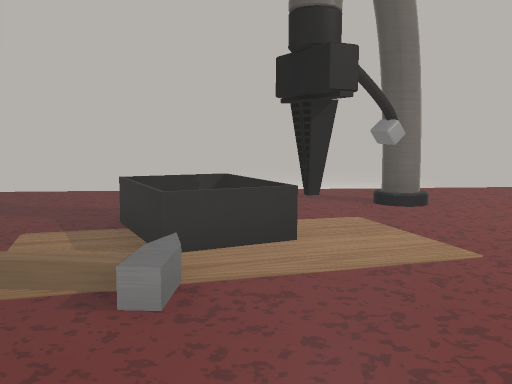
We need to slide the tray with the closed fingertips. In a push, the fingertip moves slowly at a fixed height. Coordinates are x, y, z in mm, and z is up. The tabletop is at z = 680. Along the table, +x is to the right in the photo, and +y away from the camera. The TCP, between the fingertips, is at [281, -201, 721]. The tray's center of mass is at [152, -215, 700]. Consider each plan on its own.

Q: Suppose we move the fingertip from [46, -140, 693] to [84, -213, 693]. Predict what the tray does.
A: It slides, and turns counterclockwise by about 20° (seen from above).

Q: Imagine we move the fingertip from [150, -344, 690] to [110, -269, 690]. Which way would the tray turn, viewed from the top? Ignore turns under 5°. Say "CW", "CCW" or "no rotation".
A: CW

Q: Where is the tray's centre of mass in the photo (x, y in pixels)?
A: [200, 213]

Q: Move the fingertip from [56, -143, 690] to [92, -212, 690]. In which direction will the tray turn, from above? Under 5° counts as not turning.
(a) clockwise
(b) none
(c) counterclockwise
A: c

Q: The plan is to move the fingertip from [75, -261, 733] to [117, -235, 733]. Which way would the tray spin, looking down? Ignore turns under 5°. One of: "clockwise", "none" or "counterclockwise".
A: none

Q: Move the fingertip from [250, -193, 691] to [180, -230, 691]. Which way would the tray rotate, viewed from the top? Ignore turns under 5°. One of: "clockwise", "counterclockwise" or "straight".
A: clockwise

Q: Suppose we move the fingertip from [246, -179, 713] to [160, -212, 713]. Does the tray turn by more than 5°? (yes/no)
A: no

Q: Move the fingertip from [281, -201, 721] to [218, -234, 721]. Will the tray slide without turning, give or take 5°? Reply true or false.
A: false

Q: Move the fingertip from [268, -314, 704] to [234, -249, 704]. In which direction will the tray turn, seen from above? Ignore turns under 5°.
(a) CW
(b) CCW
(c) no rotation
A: b

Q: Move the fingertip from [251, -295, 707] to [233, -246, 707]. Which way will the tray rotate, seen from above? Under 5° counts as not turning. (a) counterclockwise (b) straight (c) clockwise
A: a
